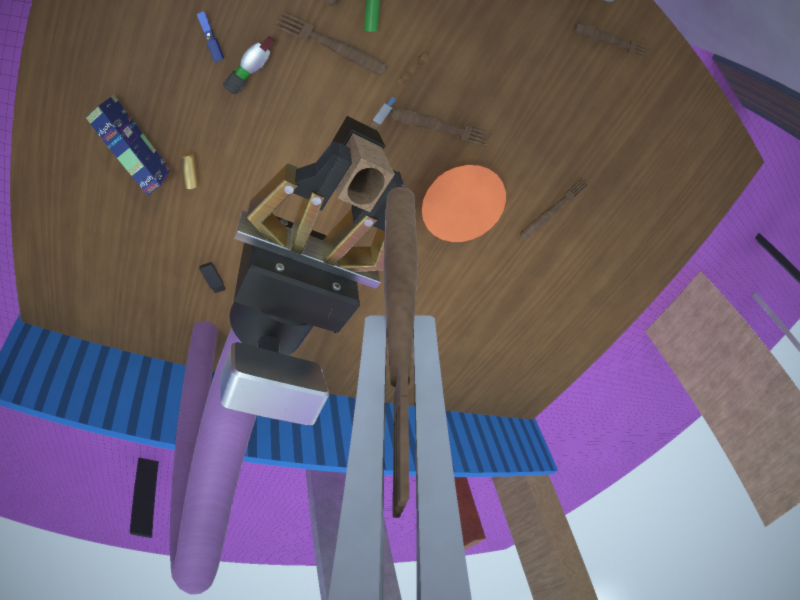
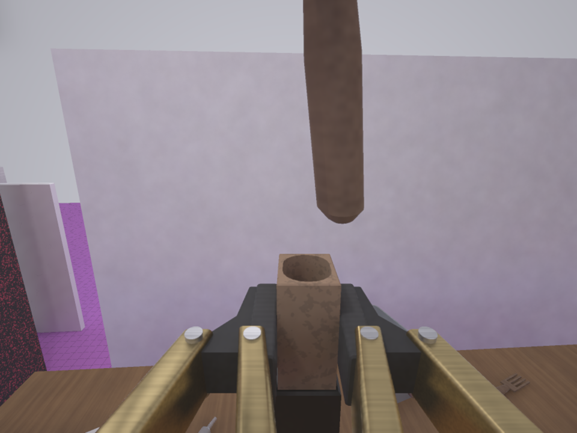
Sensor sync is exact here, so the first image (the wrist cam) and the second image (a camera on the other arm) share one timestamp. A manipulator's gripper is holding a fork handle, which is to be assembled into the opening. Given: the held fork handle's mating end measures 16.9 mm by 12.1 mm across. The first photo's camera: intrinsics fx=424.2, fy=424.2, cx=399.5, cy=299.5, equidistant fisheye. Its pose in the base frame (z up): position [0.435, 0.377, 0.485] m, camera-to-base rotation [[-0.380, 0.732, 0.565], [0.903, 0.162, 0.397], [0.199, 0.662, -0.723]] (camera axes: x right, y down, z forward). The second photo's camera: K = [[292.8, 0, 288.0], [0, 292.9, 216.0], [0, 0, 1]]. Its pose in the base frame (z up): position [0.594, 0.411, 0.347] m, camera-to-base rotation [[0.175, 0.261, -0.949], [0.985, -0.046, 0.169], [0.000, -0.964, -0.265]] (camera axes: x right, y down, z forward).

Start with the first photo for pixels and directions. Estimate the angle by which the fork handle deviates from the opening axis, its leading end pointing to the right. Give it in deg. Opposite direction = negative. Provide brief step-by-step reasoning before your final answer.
Leading end at (400, 198)
50 mm back along its center line: (400, 276)
If it were straight, that would be at (429, 264)
The difference has a component of 31.3 px to the left
At about 2.84 px/mm, that's 31.3 / 2.84 = 11.0 mm
Its tail end leans asin(11.0 / 50) = 13° that way, so its leading end points to the right
Answer: 13
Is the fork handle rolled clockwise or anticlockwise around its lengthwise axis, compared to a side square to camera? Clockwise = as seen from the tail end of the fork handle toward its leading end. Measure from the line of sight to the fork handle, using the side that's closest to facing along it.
clockwise
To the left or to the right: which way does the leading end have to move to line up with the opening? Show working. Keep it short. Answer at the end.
Leading end at (400, 198), opening at (366, 186)
Gap along the axis ≈ 14.4 mm
Pushed straight in, it lands at (393, 184)
Its miss has a component of 26.9 px to the right
Scale that way ≈ 2.13 px/mm
Offset = 26.9 / 2.13 = 12.6 mm
Answer: left
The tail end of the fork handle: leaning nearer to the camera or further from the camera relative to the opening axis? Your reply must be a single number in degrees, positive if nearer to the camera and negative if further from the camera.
-1
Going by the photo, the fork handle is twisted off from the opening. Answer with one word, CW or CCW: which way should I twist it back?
CW
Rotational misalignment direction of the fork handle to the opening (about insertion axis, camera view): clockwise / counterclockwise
counterclockwise
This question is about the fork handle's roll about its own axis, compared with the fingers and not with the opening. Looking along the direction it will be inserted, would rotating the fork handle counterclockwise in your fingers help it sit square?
Yes
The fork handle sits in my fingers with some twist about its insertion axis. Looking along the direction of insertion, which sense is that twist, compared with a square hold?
Clockwise
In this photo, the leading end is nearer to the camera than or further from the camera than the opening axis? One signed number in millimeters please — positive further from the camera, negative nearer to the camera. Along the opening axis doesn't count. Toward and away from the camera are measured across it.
4.1
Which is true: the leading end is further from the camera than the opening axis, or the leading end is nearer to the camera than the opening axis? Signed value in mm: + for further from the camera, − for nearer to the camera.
4.1
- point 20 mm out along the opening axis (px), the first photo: (372, 206)
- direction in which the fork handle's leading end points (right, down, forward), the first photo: [0.00, -0.73, 0.68]
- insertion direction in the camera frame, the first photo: [-0.20, -0.66, 0.73]
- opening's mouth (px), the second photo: (306, 266)
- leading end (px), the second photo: (340, 217)
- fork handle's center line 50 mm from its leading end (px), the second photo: (330, 41)
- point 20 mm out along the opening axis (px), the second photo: (307, 205)
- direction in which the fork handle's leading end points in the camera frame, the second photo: [0.12, 0.90, 0.43]
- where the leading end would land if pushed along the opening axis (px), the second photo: (338, 258)
